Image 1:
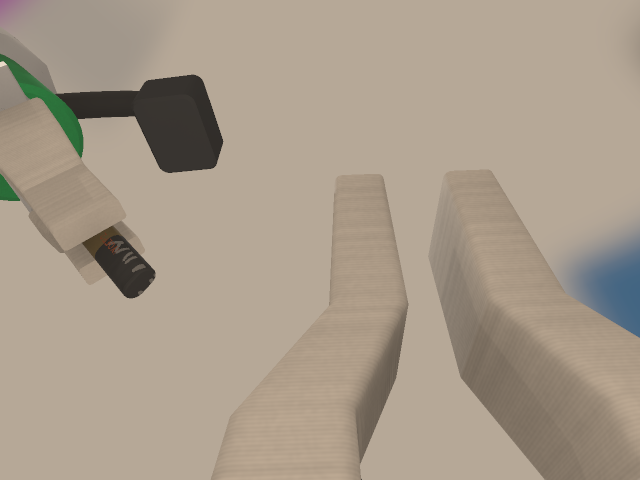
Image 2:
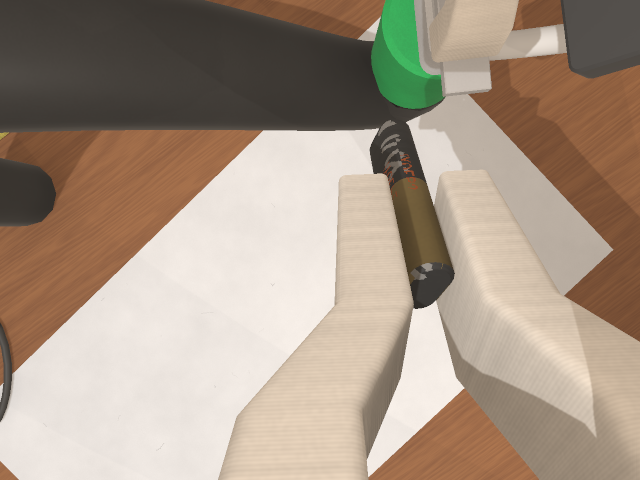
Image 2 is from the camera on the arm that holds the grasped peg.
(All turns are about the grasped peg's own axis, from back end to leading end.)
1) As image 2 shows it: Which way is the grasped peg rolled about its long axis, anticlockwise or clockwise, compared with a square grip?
Clockwise
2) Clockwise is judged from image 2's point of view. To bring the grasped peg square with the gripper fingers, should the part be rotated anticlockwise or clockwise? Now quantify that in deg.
22 deg anticlockwise
